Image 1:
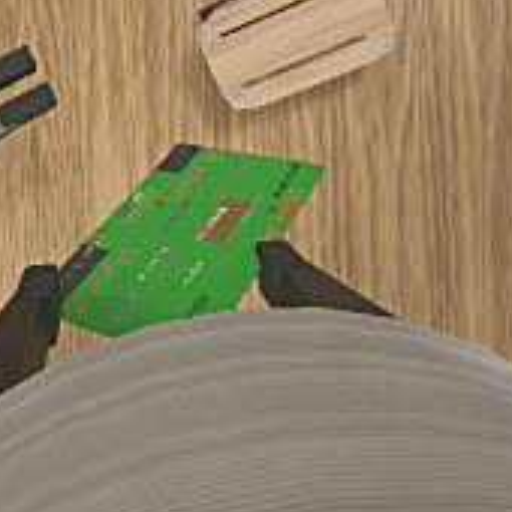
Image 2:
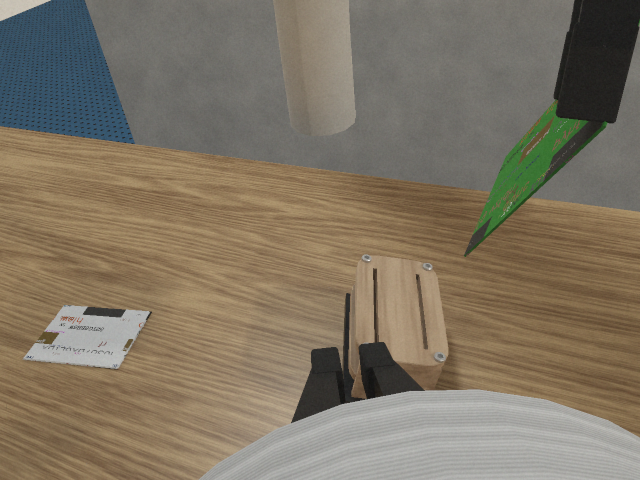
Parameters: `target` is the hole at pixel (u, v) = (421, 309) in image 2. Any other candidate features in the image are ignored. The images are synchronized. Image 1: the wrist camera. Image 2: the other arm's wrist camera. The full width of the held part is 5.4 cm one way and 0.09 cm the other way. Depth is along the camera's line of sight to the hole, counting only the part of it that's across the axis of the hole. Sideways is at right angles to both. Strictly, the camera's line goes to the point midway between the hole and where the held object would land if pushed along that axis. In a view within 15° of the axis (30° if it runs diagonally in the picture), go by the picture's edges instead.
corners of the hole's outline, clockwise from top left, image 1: [242, 84], [363, 34], [365, 39], [244, 88]
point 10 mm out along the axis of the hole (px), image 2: [426, 295]
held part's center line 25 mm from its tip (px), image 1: [214, 196]
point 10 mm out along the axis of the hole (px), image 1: [301, 67]

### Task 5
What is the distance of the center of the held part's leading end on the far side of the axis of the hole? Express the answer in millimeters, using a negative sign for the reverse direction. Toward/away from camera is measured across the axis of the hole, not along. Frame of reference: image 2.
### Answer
-18.2
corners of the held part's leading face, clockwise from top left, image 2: [504, 159], [506, 160], [466, 254], [464, 253]

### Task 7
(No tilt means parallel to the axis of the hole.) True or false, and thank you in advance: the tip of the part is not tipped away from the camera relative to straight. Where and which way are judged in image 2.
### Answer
False

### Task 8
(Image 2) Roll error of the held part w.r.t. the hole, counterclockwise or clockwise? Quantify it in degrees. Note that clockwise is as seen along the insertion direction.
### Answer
19° clockwise

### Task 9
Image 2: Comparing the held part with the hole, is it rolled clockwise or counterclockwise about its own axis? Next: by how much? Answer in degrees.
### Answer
19° clockwise
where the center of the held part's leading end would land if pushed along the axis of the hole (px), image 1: [261, 90]
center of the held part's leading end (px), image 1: [248, 153]
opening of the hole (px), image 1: [301, 62]

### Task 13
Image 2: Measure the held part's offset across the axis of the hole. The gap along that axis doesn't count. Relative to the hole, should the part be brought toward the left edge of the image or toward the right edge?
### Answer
It should be brought toward the left edge.
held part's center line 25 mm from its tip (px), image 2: [516, 173]

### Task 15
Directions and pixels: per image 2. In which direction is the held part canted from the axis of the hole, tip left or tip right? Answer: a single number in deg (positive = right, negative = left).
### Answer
-13

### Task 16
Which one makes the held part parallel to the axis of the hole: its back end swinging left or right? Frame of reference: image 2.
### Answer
left
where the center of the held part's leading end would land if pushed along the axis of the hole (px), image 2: [434, 340]
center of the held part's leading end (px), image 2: [486, 204]
